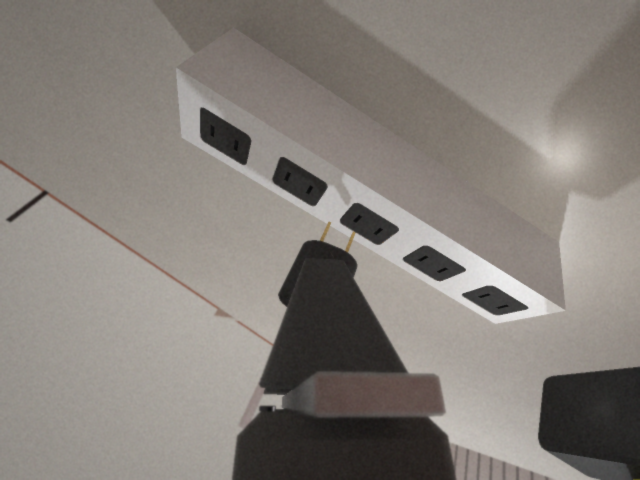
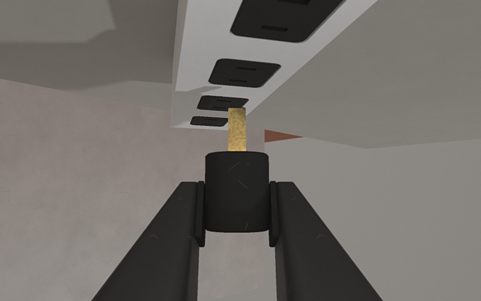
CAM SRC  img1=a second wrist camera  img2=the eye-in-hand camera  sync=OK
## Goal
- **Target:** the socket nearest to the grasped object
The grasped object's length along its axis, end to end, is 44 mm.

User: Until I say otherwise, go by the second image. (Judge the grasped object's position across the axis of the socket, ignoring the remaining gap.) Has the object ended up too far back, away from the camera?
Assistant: Yes

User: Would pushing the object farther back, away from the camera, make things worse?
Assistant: Yes

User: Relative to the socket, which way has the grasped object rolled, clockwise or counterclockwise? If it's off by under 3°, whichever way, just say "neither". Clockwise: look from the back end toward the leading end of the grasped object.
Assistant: Counterclockwise

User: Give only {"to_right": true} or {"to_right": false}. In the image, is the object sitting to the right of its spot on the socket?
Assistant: {"to_right": false}

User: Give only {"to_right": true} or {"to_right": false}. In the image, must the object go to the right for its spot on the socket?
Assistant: {"to_right": true}

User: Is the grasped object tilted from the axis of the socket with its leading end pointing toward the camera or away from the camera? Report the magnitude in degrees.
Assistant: Away, 1°

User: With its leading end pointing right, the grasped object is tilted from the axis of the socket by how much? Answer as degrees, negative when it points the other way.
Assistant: -1
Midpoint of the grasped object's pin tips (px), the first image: (341, 229)
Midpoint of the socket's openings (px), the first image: (367, 225)
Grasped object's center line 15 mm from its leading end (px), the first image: (330, 254)
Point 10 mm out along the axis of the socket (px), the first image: (362, 240)
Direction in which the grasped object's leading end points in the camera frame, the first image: [0.36, -0.78, 0.51]
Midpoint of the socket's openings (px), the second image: (241, 75)
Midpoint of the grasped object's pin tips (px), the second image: (237, 112)
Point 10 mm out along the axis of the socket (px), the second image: (241, 102)
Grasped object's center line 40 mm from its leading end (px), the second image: (237, 218)
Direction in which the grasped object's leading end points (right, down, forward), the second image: [0.00, -0.99, 0.14]
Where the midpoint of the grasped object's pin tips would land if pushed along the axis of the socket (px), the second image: (237, 85)
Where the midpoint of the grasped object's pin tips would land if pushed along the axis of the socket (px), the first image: (347, 214)

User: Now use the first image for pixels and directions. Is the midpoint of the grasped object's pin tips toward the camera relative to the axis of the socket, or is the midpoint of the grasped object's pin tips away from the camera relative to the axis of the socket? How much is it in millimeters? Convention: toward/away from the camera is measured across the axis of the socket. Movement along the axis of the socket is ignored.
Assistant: Toward, 1.9 mm

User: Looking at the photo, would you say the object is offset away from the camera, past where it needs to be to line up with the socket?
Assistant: No
